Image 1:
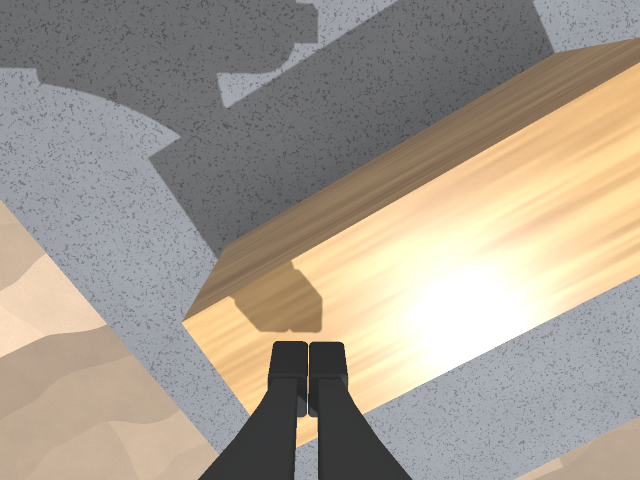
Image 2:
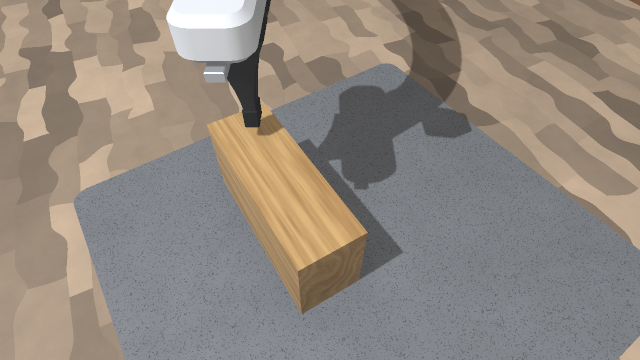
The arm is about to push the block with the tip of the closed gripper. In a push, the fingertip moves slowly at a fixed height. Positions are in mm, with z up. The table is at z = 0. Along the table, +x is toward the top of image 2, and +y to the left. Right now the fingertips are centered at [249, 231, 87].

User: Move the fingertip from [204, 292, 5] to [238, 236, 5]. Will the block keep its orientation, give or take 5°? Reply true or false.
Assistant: false
